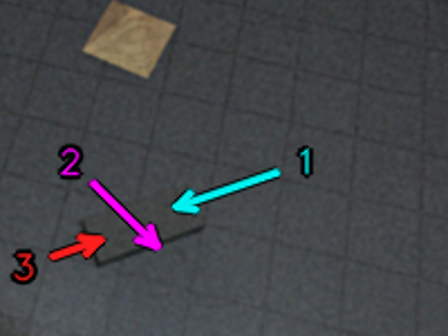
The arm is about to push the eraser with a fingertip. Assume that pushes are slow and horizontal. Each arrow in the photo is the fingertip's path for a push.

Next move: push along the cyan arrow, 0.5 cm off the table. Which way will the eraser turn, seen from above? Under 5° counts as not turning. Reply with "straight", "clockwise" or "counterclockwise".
straight
